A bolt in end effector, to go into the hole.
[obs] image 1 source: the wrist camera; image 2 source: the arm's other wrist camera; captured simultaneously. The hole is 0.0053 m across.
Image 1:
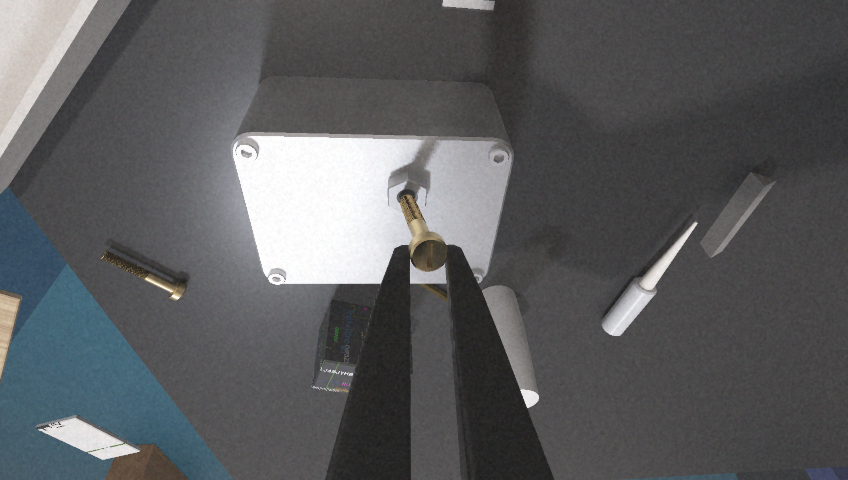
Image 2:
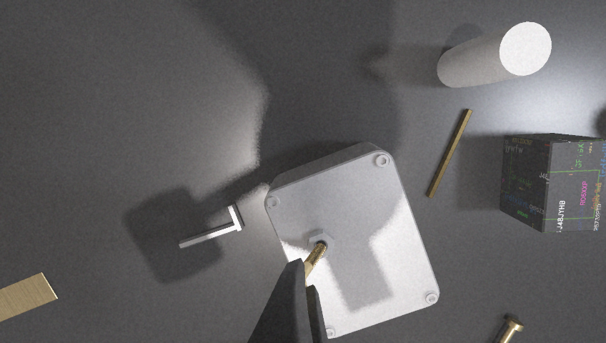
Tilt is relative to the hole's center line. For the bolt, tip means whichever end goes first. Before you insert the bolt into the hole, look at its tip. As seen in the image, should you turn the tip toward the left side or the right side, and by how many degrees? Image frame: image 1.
The right side, 7 degrees
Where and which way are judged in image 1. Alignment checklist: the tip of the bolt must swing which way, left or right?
right
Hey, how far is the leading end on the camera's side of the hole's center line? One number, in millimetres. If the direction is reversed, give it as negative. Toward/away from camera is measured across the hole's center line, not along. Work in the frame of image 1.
0.0
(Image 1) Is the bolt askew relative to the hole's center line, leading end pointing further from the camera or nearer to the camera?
further
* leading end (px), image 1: (407, 201)
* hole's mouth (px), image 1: (407, 197)
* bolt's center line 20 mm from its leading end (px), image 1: (417, 226)
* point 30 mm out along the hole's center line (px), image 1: (410, 266)
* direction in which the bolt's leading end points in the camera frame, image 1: [-0.18, -0.42, 0.89]
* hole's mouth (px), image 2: (320, 246)
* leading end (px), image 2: (321, 247)
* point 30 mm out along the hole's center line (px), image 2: (323, 278)
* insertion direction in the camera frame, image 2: [0.02, -0.19, 0.98]
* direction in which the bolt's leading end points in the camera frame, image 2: [0.34, -0.19, 0.92]
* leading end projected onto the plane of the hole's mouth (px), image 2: (320, 246)
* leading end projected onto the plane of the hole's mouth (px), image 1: (407, 197)
